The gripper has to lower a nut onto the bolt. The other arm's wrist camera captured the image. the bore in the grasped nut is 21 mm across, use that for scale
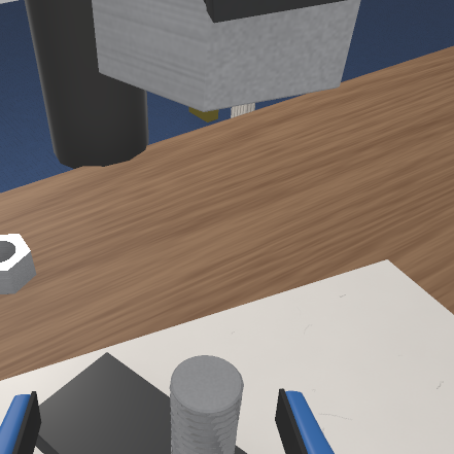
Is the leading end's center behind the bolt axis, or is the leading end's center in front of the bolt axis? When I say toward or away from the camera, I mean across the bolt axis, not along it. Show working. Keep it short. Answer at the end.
Leading end at (222, 54), bolt at (206, 381)
Gap along the axis ≈ 82.0 mm
Pushed straight on, it lands at (203, 392)
Its miss has a component of 11.6 px toward the viewer
Scale that way ≈ 3.05 px/mm
Offset = 11.6 / 3.05 = 3.8 mm
Answer: In front
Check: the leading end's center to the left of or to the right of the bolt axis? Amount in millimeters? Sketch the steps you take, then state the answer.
Leading end at (222, 54), bolt at (206, 381)
Gap along the axis ≈ 82.0 mm
Pushed straight on, it lands at (203, 392)
Its miss has a component of 2.6 px to the left
Scale that way ≈ 3.83 px/mm
Offset = 2.6 / 3.83 = 0.7 mm
Answer: Left, 0.7 mm
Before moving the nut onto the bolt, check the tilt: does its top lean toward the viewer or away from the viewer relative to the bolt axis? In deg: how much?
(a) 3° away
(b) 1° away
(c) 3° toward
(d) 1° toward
c
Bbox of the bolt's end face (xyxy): [172, 355, 241, 409]
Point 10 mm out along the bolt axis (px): (208, 356)
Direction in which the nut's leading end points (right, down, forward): [0.04, 0.67, 0.74]
